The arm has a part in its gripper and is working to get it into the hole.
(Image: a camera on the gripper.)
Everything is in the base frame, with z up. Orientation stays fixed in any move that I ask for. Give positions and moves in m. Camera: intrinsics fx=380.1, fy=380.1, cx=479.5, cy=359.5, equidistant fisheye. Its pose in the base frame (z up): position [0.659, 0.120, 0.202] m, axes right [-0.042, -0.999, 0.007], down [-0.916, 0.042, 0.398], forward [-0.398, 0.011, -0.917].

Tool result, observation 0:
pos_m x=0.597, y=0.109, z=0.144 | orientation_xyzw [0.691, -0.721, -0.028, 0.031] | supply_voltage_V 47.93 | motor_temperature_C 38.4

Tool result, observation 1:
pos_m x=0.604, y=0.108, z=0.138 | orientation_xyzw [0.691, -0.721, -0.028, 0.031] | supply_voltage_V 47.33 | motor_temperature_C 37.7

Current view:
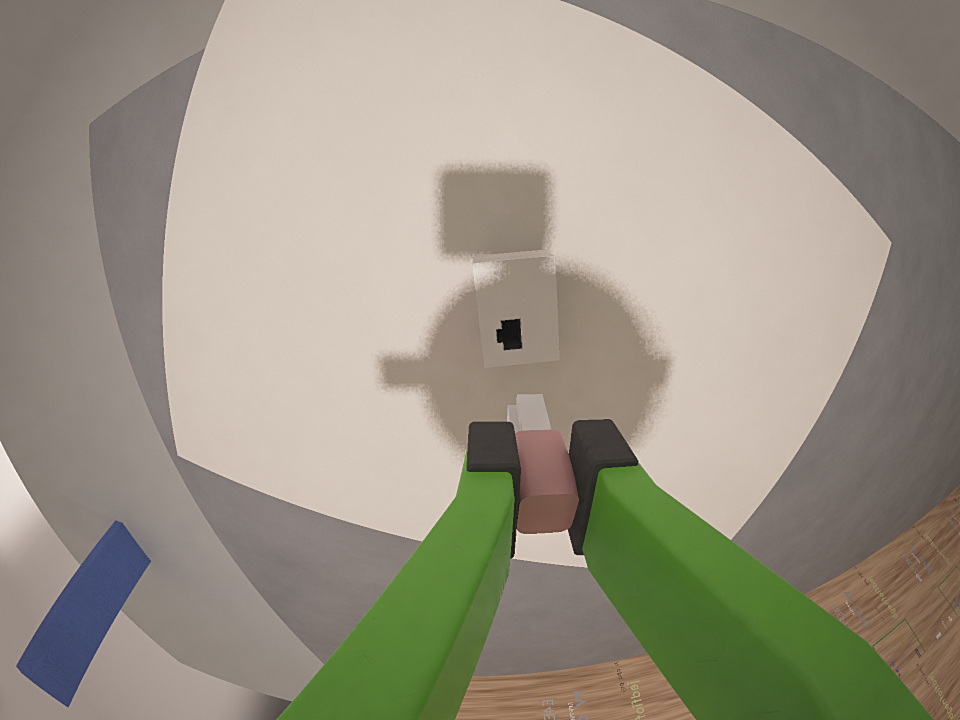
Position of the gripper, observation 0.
x=0.597, y=0.109, z=0.144

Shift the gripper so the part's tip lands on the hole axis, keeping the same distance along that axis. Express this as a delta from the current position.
x=0.003, y=0.000, z=0.000
